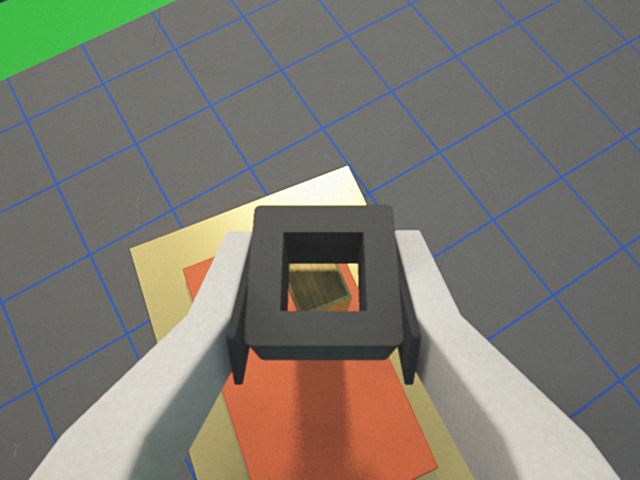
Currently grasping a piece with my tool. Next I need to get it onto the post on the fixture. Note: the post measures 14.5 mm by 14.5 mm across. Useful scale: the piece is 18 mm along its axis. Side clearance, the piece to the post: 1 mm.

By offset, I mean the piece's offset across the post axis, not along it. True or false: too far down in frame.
True
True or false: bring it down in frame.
False
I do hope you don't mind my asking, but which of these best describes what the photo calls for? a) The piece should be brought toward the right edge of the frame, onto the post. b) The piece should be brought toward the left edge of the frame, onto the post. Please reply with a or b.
b
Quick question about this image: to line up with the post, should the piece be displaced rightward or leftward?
It should be displaced leftward.
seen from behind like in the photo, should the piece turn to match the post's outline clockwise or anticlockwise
anticlockwise
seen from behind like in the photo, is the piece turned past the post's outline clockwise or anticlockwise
clockwise
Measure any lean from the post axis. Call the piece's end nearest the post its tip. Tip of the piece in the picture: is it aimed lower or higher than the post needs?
lower
